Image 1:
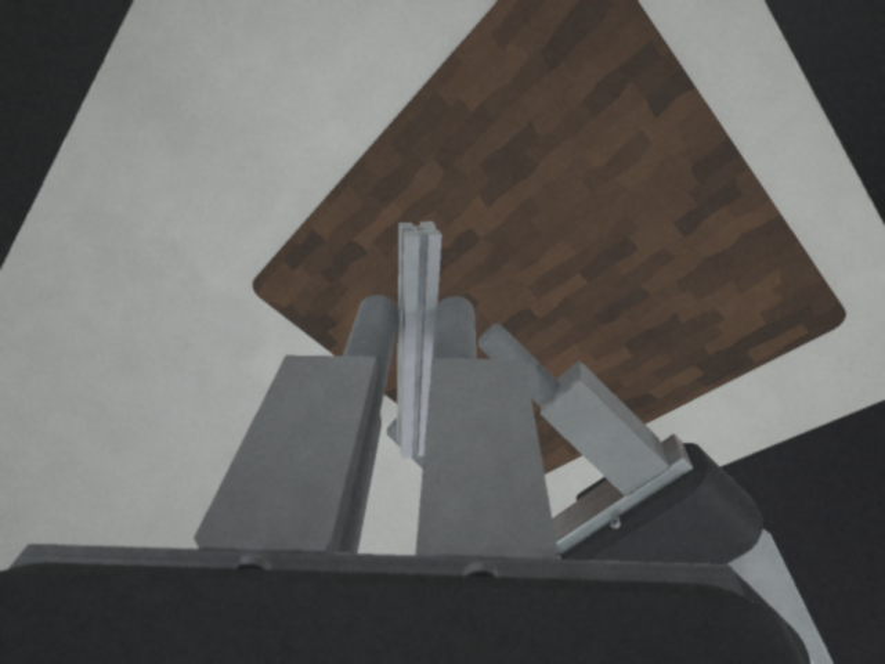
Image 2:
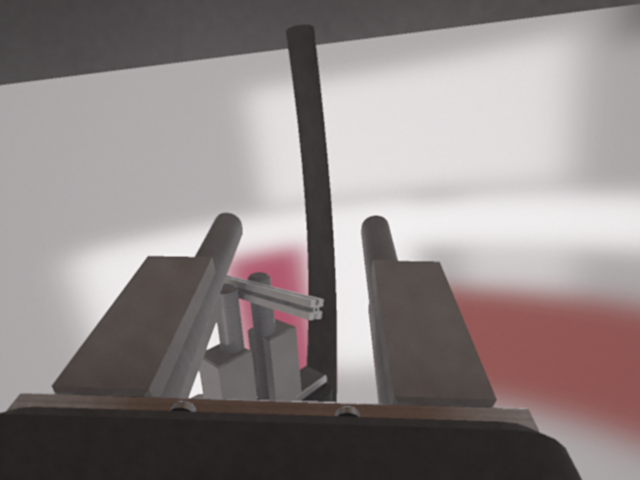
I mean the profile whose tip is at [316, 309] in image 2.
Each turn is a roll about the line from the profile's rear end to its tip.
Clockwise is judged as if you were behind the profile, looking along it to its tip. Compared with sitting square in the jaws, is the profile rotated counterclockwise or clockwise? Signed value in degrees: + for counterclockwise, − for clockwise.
18
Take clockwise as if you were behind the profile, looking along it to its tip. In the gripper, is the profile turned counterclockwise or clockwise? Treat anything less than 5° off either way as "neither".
Counterclockwise
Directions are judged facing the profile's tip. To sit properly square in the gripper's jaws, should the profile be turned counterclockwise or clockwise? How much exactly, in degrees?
Counterclockwise, 18°
